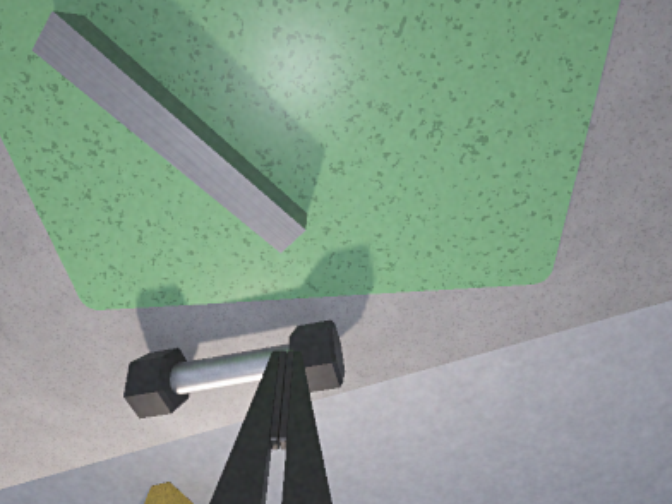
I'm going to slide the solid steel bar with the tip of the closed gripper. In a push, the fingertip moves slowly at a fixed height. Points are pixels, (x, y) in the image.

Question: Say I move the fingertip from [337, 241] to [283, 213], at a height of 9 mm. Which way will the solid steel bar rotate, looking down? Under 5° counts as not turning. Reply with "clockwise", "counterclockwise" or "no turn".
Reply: no turn
